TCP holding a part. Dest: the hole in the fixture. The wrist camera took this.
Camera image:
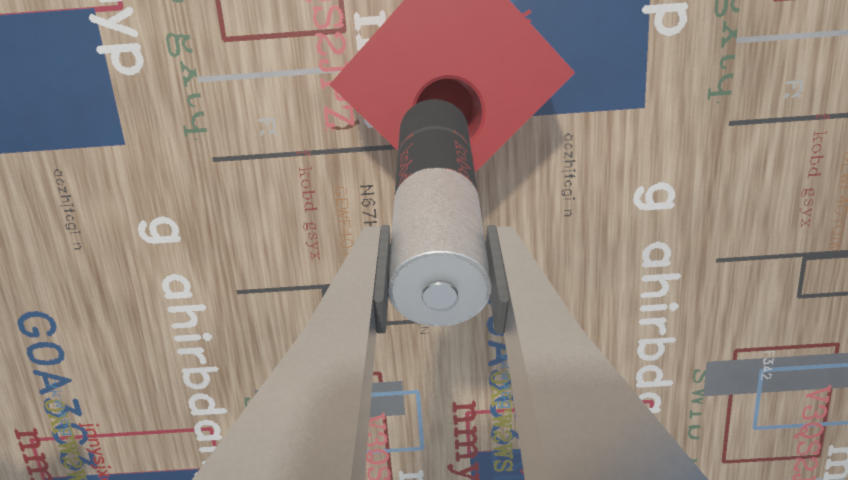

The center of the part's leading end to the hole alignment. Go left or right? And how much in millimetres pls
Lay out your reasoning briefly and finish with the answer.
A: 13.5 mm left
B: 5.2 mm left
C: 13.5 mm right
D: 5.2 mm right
Leading end at [433, 131], hole at [448, 113]
Gap along the axis ≈ 14.1 mm
Pushed straight in, it lands at [432, 127]
Its miss has a component of 15.8 px left
Scale that way ≈ 3.02 px/mm
Offset = 15.8 / 3.02 = 5.2 mm
Answer: D
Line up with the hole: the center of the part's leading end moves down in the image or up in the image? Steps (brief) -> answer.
Leading end at [433, 131], hole at [448, 113]
Gap along the axis ≈ 14.1 mm
Pushed straight in, it lands at [432, 127]
Its miss has a component of 13.5 px down in the image
Scale that way ≈ 3.08 px/mm
Offset = 13.5 / 3.08 = 4.4 mm
Answer: up
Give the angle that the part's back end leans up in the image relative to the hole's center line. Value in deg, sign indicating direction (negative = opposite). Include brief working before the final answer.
Leading end at [433, 131]
50 mm back along its center line: [437, 231]
If it were straight, that would be at [439, 153]
The difference has a component of 81.3 px down in the image
At about 4.4 px/mm, that's 81.3 / 4.4 = 18.5 mm
Its back end leans asin(18.5 / 50) = 22° that way, so its leading end points up in the image
Answer: -22
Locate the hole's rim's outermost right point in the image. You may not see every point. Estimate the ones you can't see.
[482, 113]
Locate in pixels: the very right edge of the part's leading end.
[467, 131]
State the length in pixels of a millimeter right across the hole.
3.0
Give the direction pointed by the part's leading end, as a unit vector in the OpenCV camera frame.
[0.00, -0.61, 0.79]
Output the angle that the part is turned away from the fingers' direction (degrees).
0°
